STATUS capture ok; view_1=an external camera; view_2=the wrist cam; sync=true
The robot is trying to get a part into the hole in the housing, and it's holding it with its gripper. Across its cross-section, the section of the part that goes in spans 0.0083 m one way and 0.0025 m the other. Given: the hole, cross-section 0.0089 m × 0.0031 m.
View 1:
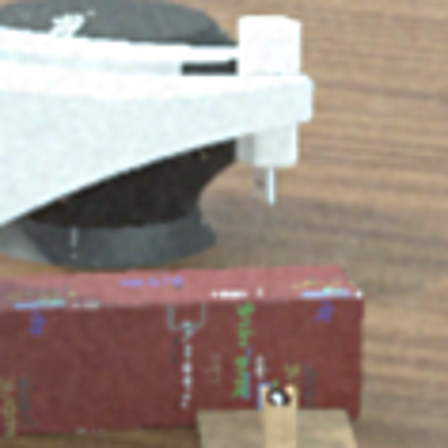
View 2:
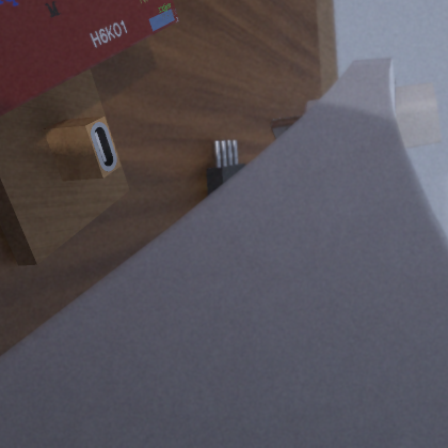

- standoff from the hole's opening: 39 mm
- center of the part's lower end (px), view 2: [276, 137]
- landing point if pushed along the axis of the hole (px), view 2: [93, 151]

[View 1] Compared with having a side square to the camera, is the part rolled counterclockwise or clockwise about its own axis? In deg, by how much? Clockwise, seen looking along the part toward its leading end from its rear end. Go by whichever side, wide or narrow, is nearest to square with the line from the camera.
Unclear from this view: probably between 8° counterclockwise and 48° counterclockwise. A closer look or another angle would help.
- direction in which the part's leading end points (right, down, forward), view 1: [-0.06, 0.92, 0.38]
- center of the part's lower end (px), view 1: [264, 200]
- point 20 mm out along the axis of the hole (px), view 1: [279, 297]

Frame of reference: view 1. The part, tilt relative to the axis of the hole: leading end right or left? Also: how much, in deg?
2° left

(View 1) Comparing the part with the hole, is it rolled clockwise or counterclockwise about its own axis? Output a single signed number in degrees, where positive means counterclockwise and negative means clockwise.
18

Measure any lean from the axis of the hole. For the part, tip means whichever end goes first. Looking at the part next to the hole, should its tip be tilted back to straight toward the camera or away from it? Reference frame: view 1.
Its tip should be tilted back away from the camera.

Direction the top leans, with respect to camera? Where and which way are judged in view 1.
Away from the camera.
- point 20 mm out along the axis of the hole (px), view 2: [195, 139]
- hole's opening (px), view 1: [278, 397]
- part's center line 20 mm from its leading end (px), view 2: [374, 122]
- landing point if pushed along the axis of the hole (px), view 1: [262, 396]
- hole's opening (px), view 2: [104, 146]
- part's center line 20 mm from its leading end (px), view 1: [268, 92]

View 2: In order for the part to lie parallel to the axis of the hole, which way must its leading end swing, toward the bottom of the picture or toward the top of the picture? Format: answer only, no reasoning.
up

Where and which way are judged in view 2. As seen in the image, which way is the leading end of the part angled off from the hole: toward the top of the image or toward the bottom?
bottom
